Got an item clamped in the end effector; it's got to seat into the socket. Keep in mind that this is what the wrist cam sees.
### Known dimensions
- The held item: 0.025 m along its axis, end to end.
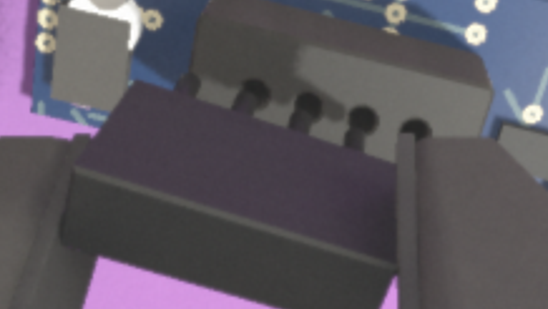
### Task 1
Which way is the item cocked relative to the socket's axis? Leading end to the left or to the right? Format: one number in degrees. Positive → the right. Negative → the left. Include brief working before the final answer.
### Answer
Leading end at (273, 110)
20 mm back along its center line: (239, 221)
If it were straight, that would be at (244, 212)
The difference has a component of 3.3 px to the left
At about 14.68 px/mm, that's 3.3 / 14.68 = 0.2 mm
Its tail end leans asin(0.2 / 20) = 1° that way, so its leading end points to the right
=> 1
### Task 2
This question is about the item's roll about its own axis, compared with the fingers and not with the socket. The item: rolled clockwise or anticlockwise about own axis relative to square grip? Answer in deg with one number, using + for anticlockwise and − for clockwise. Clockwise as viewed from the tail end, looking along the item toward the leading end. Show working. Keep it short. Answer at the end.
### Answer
Across its leading end, its midline runs from (180, 80) to (364, 140)
Square in the fingers, that would run from (178, 110) to (369, 111)
So it's rolled about 19° clockwise
=> -19
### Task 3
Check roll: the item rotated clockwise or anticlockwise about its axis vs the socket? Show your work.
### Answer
Across its leading end, its midline runs from (180, 80) to (364, 140)
Matched to the socket, that would run from (178, 87) to (366, 133)
So it's rolled about 5° clockwise
=> clockwise
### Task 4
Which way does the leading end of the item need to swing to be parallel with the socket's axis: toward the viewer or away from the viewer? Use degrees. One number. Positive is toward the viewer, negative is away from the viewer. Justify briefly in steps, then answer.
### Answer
If it were straight, the item would be seen about 21° from end-on
It's seen about 24° from end-on
Its tail end leans 24 - 21 = 3° away from the viewer, so its leading end points toward the viewer
=> -3
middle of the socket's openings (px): (334, 114)
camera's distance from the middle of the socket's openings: 8.2 cm
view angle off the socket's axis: 21°
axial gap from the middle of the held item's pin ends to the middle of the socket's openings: 2.7 mm
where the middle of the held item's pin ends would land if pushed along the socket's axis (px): (276, 100)
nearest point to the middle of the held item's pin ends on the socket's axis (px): (333, 125)
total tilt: 2°
